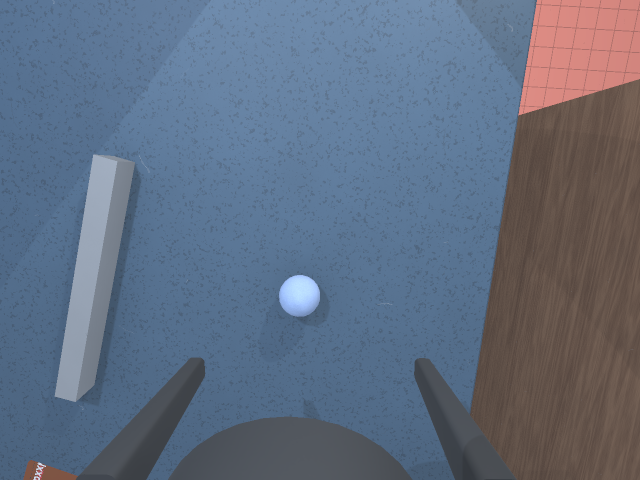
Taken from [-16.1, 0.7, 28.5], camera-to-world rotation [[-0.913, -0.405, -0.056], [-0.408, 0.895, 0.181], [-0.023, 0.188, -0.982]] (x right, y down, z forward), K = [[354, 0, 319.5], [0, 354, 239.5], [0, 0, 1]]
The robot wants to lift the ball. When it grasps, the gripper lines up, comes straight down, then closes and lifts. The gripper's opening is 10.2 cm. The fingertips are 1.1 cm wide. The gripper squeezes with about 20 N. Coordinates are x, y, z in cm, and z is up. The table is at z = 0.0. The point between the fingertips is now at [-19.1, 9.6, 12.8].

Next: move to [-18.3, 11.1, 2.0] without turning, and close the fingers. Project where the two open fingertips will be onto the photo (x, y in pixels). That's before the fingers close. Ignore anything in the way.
[236, 305] and [364, 305]

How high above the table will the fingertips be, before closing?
2.0 cm

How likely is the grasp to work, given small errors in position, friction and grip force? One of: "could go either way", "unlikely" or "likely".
likely
